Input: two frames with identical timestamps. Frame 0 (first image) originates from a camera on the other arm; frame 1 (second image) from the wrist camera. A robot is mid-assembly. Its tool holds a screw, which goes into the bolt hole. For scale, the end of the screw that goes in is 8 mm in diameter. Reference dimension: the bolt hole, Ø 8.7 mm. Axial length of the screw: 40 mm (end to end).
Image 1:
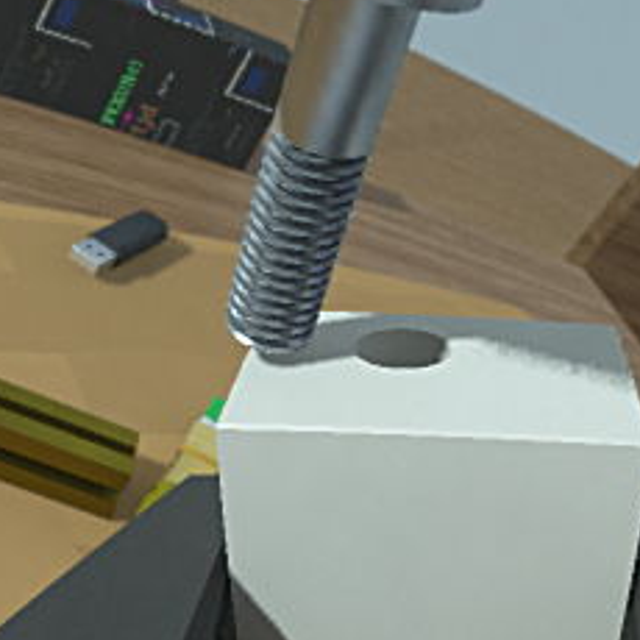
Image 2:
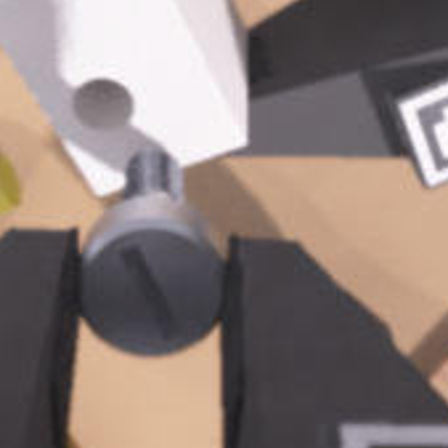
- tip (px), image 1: (268, 326)
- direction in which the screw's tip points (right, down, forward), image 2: [-0.03, -0.41, 0.91]
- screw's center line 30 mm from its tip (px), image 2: (152, 257)
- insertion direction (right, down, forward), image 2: [0.05, -0.70, 0.71]
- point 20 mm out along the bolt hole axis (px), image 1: (409, 123)
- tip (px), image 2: (153, 174)
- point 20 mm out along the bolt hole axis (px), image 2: (83, 198)
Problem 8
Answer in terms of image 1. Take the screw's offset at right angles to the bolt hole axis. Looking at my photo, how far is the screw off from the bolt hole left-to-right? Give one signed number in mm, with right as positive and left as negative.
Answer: -11.5 mm
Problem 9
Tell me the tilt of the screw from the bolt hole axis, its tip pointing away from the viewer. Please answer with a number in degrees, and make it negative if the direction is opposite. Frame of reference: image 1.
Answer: 15
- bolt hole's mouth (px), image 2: (103, 105)
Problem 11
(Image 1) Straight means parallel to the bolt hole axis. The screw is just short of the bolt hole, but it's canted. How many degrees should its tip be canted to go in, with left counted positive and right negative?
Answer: -15°
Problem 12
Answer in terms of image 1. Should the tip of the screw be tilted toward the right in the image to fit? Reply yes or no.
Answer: yes
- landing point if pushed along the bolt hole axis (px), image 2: (155, 162)
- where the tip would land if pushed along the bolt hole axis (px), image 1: (270, 354)
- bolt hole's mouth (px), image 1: (402, 348)
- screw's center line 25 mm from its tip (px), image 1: (346, 60)
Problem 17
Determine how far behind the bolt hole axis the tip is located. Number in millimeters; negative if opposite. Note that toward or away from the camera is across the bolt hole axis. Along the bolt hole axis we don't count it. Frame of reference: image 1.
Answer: -0.9
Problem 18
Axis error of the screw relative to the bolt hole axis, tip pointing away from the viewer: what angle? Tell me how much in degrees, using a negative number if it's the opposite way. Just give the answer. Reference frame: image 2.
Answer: 21
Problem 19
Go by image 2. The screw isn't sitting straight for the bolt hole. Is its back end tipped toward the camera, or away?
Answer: Toward
